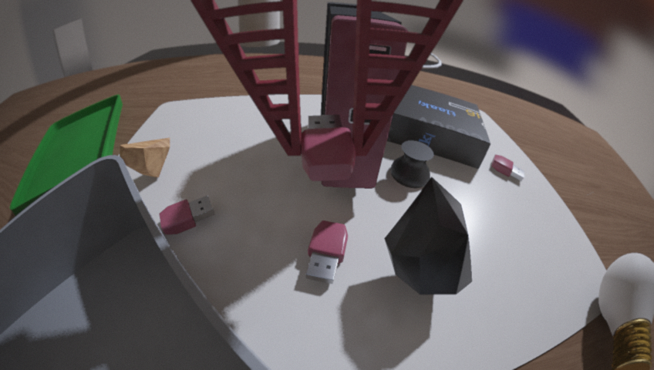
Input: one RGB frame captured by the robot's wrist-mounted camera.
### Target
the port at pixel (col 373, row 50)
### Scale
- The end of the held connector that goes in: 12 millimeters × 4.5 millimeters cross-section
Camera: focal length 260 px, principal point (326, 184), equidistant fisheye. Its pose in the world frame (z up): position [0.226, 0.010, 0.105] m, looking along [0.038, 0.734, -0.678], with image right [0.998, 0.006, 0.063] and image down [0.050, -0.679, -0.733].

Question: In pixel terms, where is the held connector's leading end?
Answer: (323, 119)
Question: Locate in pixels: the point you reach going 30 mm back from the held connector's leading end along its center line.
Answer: (330, 172)
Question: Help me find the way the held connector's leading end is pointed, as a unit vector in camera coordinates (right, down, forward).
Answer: [-0.07, -0.71, 0.70]
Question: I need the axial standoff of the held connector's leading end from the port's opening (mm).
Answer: 11.1 mm
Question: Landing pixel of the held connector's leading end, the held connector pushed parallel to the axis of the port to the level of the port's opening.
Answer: (324, 107)
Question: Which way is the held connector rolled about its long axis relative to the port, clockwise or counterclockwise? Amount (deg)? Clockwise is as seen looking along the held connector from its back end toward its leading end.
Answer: Counterclockwise, 4°
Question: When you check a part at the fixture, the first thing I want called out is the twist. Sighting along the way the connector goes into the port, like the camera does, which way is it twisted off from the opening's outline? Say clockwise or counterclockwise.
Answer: counterclockwise
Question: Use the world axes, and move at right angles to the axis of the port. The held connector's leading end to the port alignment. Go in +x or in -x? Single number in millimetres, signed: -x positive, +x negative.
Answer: -17.2
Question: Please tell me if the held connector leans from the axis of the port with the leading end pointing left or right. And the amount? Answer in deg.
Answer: Left, 4°
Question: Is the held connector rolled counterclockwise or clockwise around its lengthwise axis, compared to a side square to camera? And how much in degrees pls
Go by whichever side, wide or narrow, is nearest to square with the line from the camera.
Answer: Clockwise, 6°
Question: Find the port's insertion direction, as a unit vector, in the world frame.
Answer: [0.00, 1.00, 0.00]
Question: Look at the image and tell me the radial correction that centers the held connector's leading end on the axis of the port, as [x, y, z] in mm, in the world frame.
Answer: [17.2, 0.0, 26.2]
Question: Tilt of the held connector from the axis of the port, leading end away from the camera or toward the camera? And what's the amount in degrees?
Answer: Toward, 4°
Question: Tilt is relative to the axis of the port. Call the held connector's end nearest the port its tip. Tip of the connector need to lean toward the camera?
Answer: No
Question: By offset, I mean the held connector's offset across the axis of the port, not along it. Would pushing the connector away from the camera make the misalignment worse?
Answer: Yes
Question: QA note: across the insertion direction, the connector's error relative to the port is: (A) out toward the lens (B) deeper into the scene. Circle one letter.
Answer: B
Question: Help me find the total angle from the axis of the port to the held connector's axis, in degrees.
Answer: 5°
